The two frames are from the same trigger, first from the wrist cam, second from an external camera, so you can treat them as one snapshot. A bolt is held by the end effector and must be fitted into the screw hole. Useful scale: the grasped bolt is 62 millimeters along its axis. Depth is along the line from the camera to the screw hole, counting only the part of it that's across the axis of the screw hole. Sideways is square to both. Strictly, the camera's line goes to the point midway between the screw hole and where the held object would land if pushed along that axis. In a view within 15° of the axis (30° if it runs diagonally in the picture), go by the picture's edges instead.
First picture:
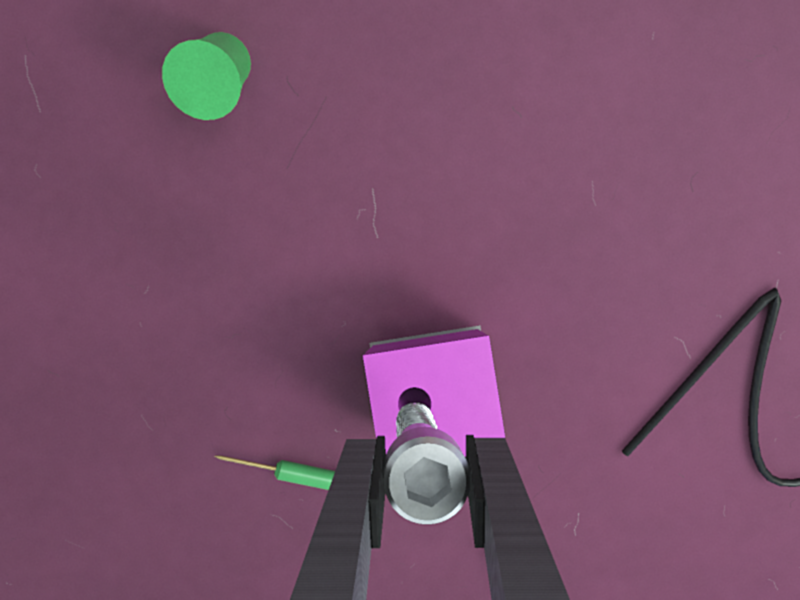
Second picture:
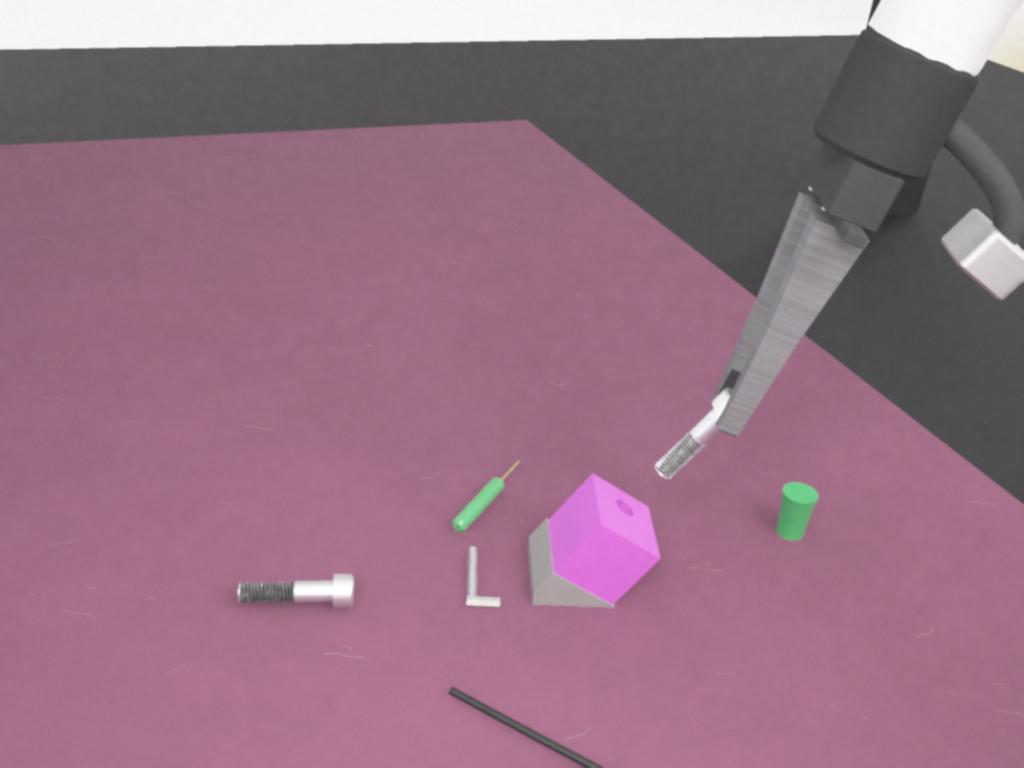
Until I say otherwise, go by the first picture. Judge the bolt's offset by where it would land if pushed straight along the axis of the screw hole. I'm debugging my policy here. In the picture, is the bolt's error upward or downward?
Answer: Upward

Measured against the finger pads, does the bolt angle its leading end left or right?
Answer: Left

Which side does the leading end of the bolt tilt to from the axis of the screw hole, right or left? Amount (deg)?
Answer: Left, 3°

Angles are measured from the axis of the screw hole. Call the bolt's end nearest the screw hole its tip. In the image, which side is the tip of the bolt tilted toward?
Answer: Left
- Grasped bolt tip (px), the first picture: (414, 421)
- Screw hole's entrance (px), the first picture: (414, 403)
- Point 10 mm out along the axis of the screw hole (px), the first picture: (414, 409)
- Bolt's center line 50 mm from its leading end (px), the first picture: (424, 465)
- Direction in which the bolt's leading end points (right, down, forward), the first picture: [-0.02, 0.00, 1.00]
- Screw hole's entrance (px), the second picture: (624, 507)
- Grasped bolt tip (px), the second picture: (662, 471)
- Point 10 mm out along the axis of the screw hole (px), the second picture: (636, 496)
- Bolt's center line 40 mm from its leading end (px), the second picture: (710, 426)
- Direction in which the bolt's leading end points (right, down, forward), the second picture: [-0.60, 0.66, 0.45]
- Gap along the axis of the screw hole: 32.4 mm
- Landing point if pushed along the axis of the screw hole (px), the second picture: (625, 508)
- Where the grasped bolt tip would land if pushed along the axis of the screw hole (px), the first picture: (415, 402)
